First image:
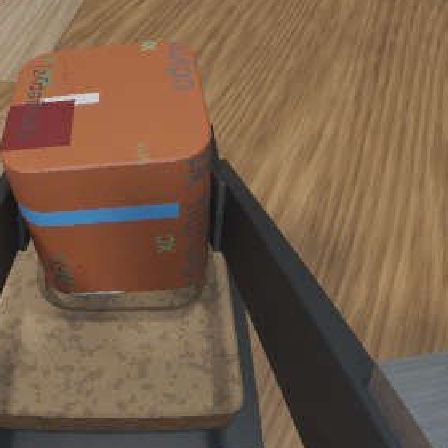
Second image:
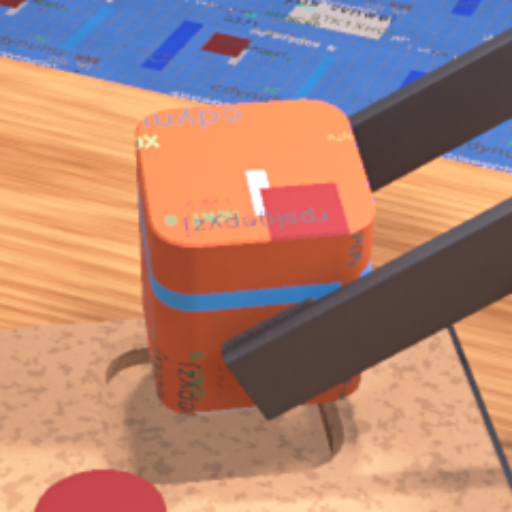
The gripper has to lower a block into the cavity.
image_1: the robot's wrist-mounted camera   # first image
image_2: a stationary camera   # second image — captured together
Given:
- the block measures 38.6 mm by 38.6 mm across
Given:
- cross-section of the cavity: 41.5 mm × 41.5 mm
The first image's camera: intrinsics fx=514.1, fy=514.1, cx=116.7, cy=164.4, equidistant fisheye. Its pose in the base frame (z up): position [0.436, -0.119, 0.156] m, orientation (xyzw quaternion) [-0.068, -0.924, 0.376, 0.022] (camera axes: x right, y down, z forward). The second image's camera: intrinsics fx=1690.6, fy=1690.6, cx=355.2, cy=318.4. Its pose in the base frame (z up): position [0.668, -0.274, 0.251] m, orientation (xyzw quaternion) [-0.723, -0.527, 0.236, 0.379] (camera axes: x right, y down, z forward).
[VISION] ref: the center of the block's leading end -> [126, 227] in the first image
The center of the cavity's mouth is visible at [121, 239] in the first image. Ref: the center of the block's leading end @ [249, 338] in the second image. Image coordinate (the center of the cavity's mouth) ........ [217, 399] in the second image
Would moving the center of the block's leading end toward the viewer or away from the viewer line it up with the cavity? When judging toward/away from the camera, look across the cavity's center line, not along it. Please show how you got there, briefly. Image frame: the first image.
The first image: leading end at [126, 227], cavity at [121, 239]
The second image: leading end at [249, 338], cavity at [217, 399]
Let g be the gap along the axis, d the offset away from the first image's camera, and s the offset to the right in the first image
s ≈ 1.3 mm
In the first image it looks 2.9 mm out along the axis: 0.59 g + 0.81 d - 0.01 s = 2.9
In the second image it looks 11.9 mm out along the axis: 0.77 g - 0.09 d + 0.63 s = 11.9
Solving: g = 13.6 mm, d = -6.3 mm
So: away

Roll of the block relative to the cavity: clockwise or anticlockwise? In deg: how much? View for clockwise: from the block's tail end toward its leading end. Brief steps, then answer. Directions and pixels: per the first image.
Across its leading end, its midline runs from [52, 232] to [200, 221]
Matched to the cavity, that would run from [52, 232] to [200, 221]
So it's rolled about 0°
So: 0°

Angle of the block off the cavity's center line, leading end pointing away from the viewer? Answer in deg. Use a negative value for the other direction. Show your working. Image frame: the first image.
If it were straight, the block would be seen about 37° from end-on
It's seen about 39° from end-on
Its tail end leans 39 - 37 = 2° away from the viewer, so its leading end points toward the viewer
So: -2

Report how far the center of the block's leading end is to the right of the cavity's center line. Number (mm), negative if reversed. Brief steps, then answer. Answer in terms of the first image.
Leading end at [126, 227], cavity at [121, 239]
Gap along the axis ≈ 13.7 mm
Pushed straight in, it lands at [125, 258]
Its miss has a component of 4.5 px to the right
Scale that way ≈ 3.63 px/mm
Offset = 4.5 / 3.63 = 1.2 mm
So: 1.2

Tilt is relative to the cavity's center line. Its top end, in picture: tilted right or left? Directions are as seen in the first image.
left
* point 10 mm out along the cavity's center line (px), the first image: [121, 217]
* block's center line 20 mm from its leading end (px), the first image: [116, 172]
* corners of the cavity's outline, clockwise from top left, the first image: [53, 185], [188, 183], [202, 302], [41, 304]
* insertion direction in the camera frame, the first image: [0.01, 0.70, 0.72]
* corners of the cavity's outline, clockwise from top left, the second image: [101, 342], [303, 327], [342, 461], [119, 481]
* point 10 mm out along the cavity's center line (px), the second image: [217, 359]
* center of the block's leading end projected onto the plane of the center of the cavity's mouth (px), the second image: [248, 393]
